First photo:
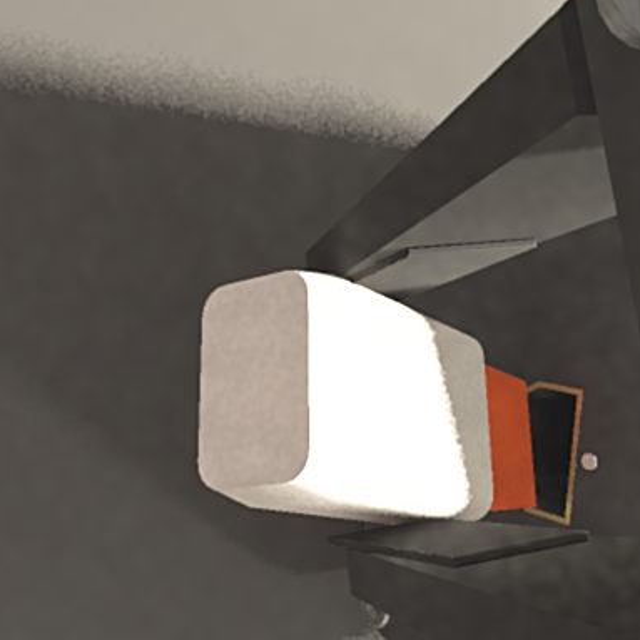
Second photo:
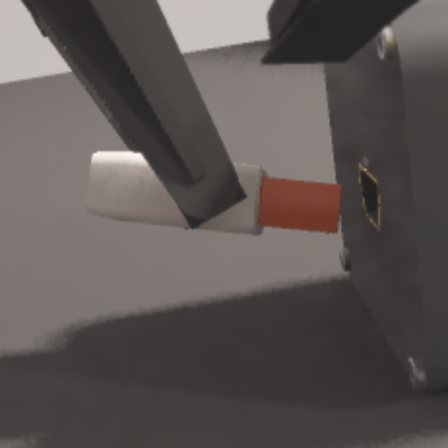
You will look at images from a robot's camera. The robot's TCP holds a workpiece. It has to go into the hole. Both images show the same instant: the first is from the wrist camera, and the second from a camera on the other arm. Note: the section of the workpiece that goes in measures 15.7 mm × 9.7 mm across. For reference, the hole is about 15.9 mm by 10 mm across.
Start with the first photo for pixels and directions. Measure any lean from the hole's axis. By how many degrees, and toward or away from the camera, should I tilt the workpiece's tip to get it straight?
15 degrees, toward the camera.
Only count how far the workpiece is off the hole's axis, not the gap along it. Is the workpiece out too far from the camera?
Yes
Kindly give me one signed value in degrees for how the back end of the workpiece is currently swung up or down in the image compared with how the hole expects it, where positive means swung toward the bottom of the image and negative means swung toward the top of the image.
-9°
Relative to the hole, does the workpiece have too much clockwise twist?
No.
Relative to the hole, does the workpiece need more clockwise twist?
Yes.
